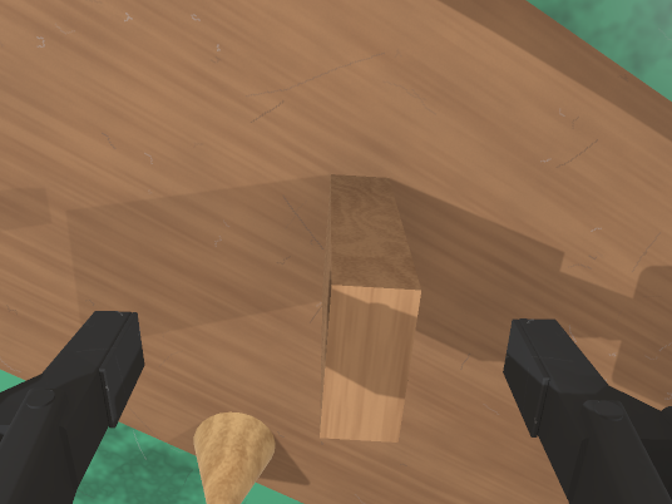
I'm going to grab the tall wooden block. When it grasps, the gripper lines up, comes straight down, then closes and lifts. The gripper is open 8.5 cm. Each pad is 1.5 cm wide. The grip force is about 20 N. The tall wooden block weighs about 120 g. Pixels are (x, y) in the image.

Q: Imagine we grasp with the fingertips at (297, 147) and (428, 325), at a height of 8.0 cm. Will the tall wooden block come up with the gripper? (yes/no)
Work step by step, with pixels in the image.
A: Way in: clear.
The fingers overlap it by 2.9 cm from their tips.
They meet a corner or a slope.
That's too steep for friction to hold.
Answer: no
